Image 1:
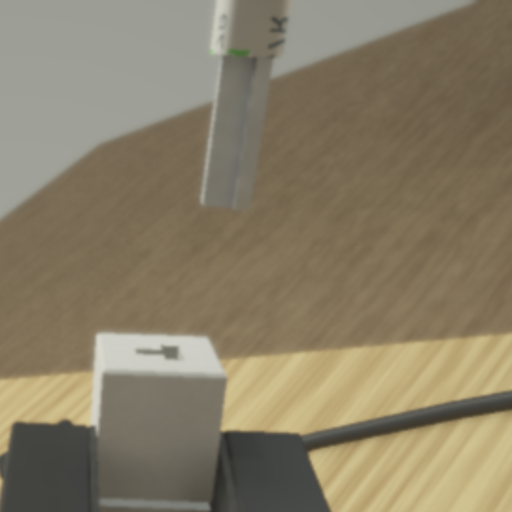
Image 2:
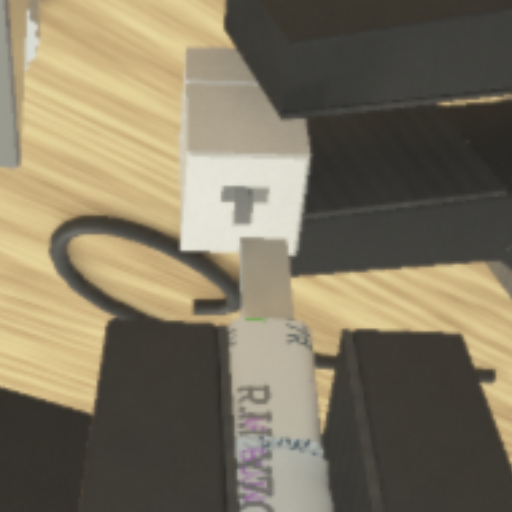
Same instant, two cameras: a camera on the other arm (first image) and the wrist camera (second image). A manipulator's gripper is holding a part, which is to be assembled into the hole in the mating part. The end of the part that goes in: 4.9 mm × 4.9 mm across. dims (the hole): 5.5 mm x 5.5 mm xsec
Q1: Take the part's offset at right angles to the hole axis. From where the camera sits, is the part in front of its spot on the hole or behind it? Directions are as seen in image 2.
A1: in front

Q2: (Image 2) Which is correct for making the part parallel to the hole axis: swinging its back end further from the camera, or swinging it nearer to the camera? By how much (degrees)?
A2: 2° further

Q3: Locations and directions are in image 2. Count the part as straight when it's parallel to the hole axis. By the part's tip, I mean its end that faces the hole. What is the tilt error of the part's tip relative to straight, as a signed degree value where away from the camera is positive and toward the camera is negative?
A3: +2°
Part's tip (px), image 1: (223, 205)
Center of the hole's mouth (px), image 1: (158, 352)
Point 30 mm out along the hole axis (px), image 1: (184, 79)
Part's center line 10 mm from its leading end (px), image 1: (237, 109)
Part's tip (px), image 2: (261, 255)
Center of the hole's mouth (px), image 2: (243, 206)
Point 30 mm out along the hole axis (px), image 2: (256, 374)
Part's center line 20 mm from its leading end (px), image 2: (268, 377)
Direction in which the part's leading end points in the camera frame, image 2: [0.09, -0.63, 0.78]
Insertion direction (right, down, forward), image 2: [0.07, -0.65, 0.76]
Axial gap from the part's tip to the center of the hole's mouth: 17 mm
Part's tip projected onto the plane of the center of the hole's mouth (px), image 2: (253, 166)
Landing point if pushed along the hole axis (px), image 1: (205, 355)

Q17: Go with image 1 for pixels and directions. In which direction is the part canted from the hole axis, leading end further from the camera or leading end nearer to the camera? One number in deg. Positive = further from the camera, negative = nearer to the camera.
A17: -1

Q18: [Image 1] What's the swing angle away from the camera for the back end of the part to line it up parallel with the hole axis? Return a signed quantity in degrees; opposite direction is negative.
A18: -1
